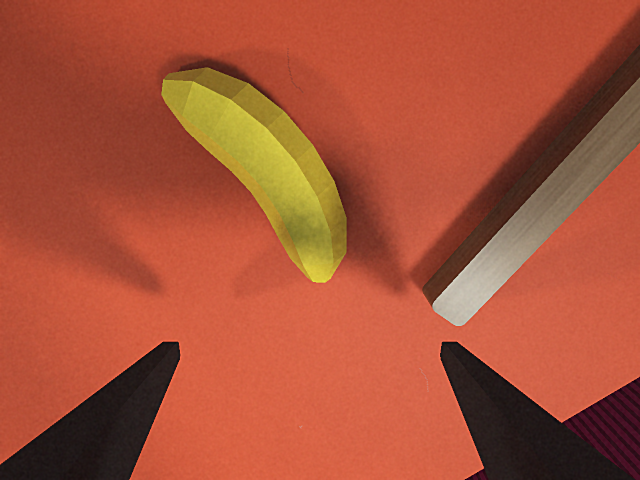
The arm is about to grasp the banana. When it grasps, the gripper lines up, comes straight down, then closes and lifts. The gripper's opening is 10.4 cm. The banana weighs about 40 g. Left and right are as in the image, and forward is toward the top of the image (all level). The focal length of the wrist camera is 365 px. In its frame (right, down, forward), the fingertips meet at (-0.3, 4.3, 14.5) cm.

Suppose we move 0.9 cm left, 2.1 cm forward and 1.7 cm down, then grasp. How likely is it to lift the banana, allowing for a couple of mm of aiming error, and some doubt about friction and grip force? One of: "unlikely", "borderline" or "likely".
unlikely

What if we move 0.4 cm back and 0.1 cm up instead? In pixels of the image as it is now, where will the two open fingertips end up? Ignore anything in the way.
(180, 359) and (440, 359)
